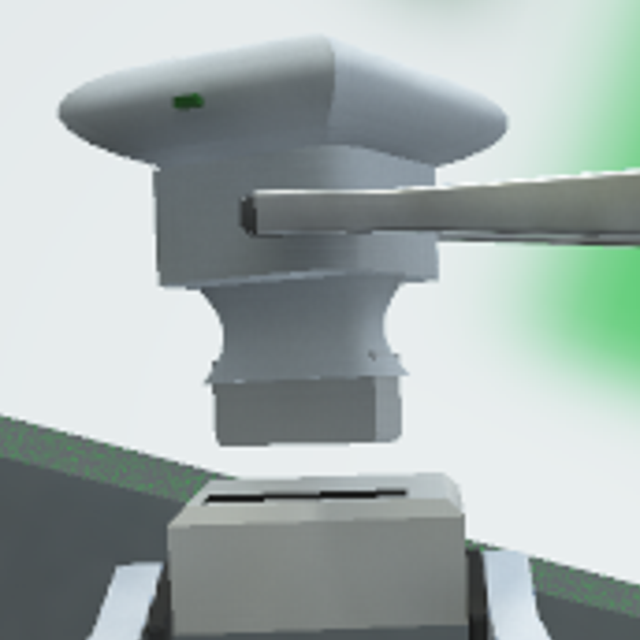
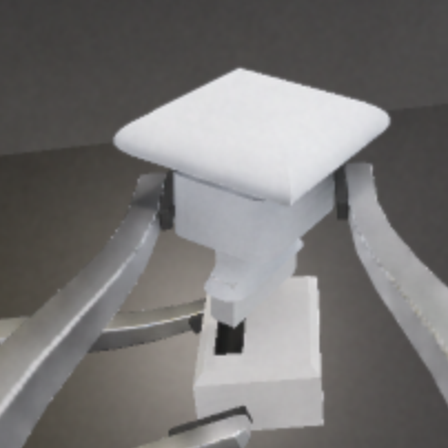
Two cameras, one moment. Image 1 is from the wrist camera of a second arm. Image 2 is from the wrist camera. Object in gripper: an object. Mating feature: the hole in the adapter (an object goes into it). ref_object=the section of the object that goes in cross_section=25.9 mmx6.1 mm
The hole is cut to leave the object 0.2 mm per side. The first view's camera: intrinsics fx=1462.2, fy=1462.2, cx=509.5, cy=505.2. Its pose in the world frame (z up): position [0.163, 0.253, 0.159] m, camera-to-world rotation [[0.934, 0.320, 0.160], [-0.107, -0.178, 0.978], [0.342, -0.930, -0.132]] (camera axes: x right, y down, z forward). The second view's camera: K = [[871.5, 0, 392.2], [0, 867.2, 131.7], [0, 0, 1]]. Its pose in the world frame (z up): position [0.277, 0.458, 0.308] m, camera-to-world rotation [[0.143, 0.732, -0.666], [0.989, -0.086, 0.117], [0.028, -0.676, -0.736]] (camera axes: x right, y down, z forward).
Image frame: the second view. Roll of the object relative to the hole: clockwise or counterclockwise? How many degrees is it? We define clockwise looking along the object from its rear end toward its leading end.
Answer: 31° clockwise

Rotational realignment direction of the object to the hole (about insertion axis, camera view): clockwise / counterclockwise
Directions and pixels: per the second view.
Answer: counterclockwise

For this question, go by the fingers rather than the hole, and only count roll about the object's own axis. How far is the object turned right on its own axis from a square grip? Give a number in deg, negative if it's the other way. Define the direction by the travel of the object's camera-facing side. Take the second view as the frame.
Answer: -31

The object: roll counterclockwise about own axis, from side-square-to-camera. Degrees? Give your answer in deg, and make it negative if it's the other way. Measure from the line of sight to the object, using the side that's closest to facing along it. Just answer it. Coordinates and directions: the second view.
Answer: -33
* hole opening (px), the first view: (306,496)
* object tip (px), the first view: (307,444)
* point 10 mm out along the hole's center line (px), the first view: (302,419)
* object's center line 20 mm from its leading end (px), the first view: (300,291)
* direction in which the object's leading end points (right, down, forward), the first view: [0.04, 1.00, 0.07]
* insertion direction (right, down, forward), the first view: [0.02, 0.99, 0.16]
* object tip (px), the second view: (255,294)
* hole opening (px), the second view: (232,317)
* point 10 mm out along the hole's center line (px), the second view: (228,282)
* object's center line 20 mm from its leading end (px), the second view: (257,221)
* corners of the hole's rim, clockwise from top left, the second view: (222,285), (248,283), (242,353), (213,355)
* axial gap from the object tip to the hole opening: 6 mm
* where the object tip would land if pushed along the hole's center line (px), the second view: (257,315)
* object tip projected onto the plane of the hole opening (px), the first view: (309,489)

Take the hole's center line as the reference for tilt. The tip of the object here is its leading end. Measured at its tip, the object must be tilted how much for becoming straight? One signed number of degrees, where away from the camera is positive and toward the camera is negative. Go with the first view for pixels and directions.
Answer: +5°
